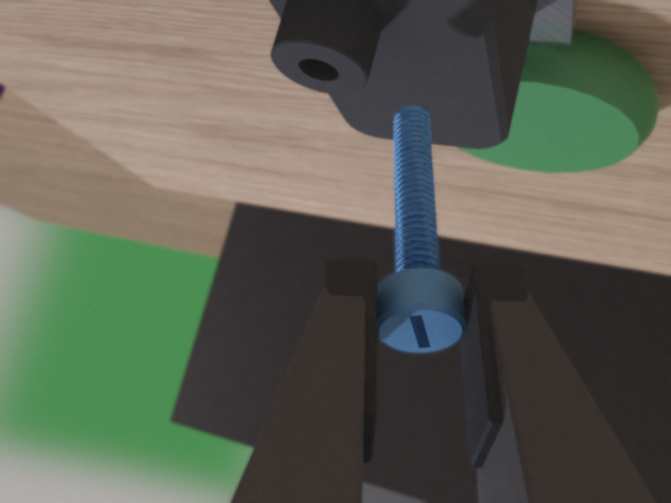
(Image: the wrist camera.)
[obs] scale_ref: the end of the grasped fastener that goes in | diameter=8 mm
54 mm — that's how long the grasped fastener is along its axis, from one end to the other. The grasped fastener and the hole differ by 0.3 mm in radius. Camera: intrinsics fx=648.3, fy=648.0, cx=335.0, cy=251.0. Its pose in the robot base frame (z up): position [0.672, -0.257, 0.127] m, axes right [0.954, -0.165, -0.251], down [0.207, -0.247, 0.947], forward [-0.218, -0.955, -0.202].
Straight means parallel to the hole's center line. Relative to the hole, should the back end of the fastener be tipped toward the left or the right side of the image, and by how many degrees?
Toward the left side, 8.6 degrees
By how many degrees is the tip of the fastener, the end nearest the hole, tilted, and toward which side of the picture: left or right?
8.6° to the left
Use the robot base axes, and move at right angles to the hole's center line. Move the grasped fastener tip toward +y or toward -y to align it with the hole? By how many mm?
+y, 11.7 mm
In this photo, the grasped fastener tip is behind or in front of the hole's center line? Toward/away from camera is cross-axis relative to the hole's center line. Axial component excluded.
behind
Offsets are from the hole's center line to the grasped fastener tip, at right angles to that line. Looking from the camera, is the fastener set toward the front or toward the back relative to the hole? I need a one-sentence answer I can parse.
It is set toward the back.
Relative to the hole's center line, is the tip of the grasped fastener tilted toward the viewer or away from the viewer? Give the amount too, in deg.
away, 27.1°
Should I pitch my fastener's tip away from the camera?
No.
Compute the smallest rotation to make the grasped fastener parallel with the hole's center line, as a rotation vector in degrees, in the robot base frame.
[24, -15, 0]
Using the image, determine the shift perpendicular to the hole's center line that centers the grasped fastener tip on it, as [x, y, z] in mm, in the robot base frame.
[-19.4, 11.7, 0.0]
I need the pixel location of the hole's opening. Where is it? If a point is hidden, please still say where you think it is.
(318, 70)
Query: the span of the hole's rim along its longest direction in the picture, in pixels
42 px
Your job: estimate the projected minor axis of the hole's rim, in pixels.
19 px
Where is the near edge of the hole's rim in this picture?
(319, 60)
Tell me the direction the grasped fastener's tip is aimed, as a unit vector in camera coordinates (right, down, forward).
[0.05, -0.79, 0.62]
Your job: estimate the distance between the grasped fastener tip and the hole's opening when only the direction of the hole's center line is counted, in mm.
1.9 mm
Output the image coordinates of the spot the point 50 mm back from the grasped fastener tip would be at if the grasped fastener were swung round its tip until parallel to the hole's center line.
(355, 342)
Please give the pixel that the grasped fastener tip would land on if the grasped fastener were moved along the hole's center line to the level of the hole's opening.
(413, 110)
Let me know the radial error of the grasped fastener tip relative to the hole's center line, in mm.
22.7 mm
